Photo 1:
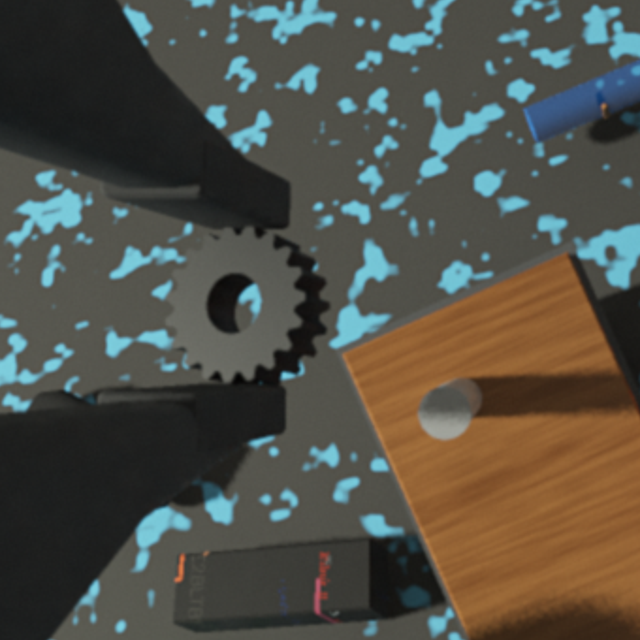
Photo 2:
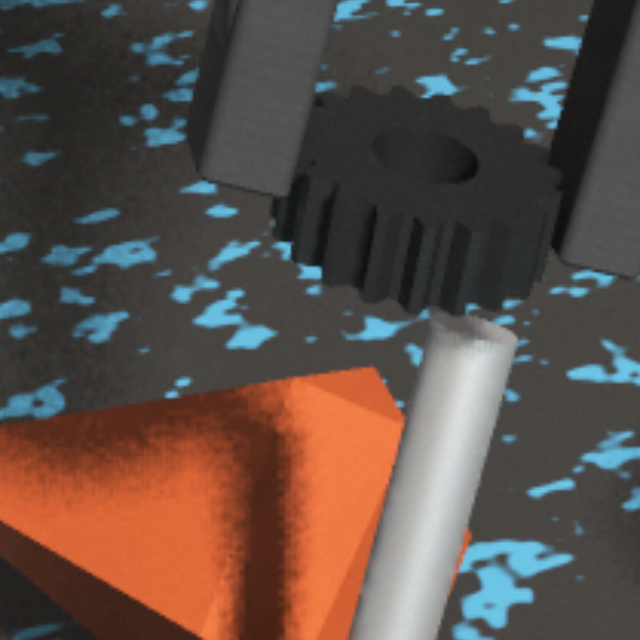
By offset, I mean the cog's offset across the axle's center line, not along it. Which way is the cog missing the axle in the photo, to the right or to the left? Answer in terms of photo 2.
It's missing it to the left.

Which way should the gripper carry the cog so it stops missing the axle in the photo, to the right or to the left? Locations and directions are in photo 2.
It should carry it to the right.

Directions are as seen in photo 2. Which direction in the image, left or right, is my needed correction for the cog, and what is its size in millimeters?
Right, 8 mm

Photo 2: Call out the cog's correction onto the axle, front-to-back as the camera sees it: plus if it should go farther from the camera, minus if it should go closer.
+31 mm

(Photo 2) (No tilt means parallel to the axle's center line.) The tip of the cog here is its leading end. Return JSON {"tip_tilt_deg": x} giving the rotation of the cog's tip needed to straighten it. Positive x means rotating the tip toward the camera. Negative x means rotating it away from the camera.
{"tip_tilt_deg": 18}

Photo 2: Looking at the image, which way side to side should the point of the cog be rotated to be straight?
Left

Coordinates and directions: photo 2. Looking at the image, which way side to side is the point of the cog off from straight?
Right

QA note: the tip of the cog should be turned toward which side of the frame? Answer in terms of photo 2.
Left
